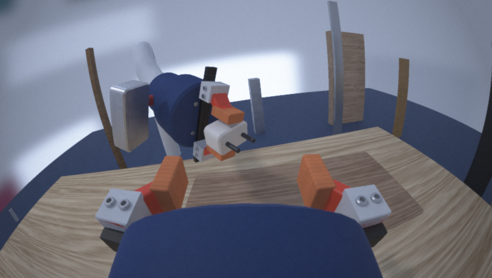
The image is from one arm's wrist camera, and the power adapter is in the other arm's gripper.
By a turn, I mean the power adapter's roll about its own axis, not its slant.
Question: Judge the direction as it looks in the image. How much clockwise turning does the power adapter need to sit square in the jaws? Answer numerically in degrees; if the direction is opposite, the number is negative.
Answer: 17.4
